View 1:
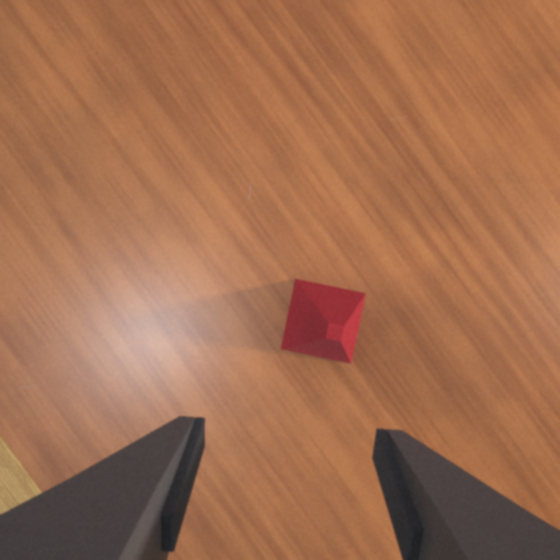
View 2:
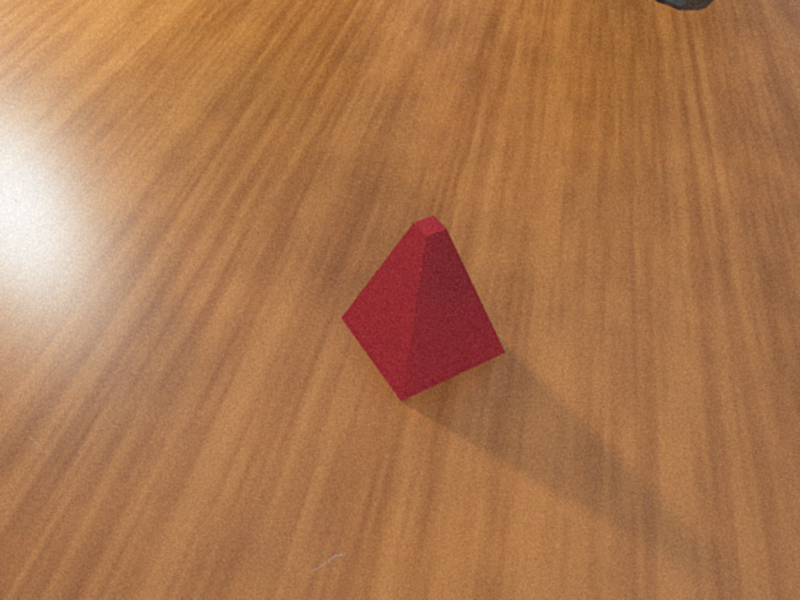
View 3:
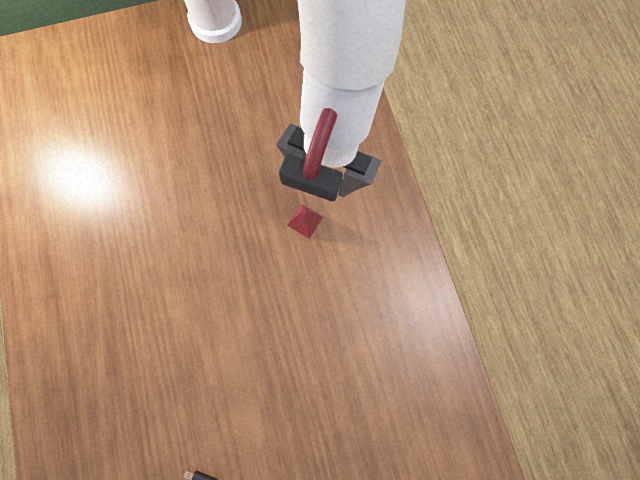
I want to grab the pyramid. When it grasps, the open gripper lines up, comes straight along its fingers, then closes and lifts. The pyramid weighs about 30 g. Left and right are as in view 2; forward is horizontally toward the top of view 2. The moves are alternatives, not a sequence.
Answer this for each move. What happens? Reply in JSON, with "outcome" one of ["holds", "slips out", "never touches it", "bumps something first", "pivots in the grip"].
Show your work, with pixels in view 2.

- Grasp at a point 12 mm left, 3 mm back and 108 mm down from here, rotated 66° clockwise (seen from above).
Open fingertips: (445, 359) and (499, 271)
Their height above the table: 20 mm
Way in: clear.
The fingers overlap it by 7 mm from their tips.
They meet a corner or a slope.
That's too steep for friction to hold.
Answer: {"outcome": "slips out"}

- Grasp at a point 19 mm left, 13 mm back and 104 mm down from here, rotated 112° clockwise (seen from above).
Open fingertips: (386, 341) and (522, 314)
Their height above the table: 24 mm
Way in: clear.
Between the pads: nothing. They close 1 mm to the side of it.
Answer: {"outcome": "never touches it"}

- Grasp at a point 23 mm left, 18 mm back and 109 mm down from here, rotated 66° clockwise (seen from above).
Open fingertips: (410, 405) and (471, 307)
Their height above the table: 18 mm
Way in: a finger hits the pyramid at (471, 280).
Answer: {"outcome": "bumps something first"}
